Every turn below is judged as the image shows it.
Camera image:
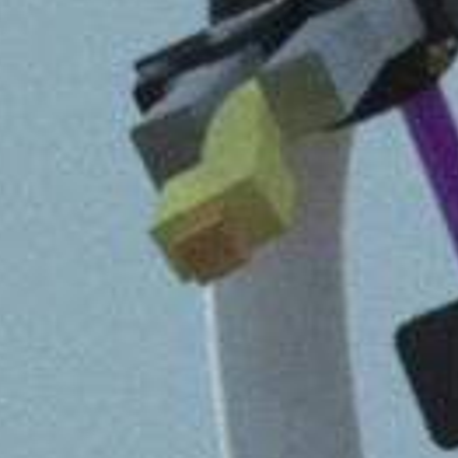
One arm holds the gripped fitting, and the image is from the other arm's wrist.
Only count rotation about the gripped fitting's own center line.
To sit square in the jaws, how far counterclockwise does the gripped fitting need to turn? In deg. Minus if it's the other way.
-5
